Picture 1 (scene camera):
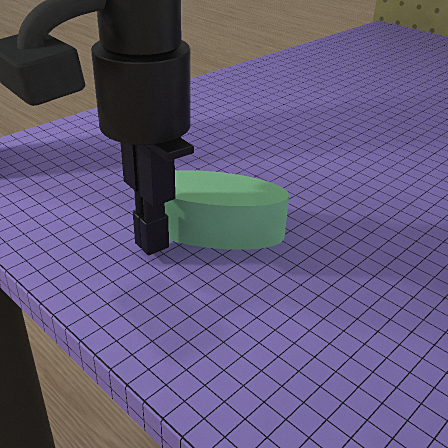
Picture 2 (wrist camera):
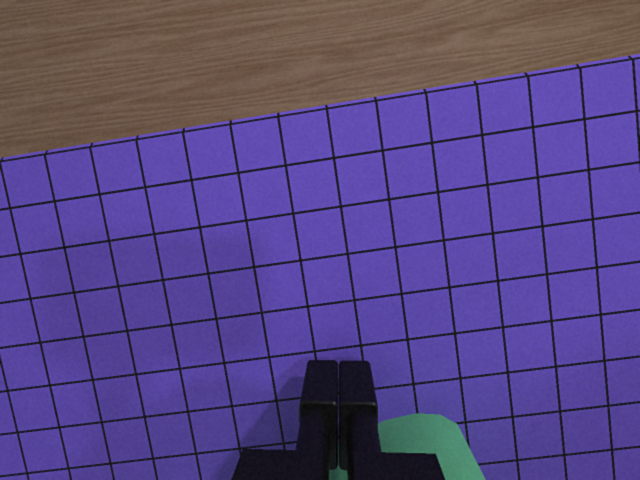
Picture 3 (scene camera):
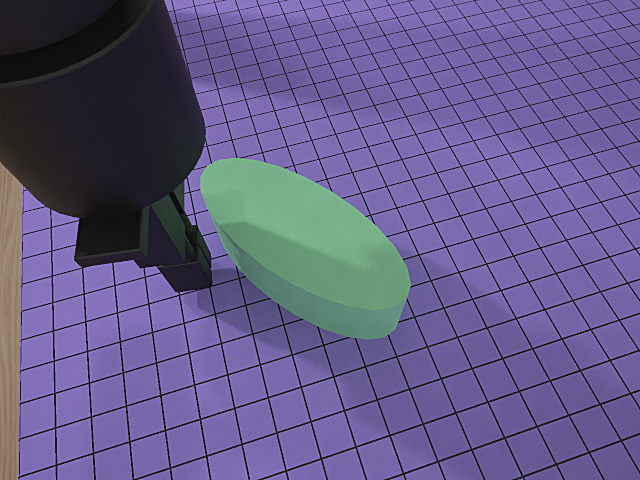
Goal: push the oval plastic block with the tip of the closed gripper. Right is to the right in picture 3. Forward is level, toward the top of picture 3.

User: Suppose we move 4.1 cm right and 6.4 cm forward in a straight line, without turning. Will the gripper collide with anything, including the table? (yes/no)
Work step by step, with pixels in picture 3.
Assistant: Path of the gripper's tip: (193, 272) to (275, 176)
Height above the table: 0.8 cm to 0.8 cm
After 1.0 cm, a finger hits the oval plastic block at (221, 240).
Answer: yes
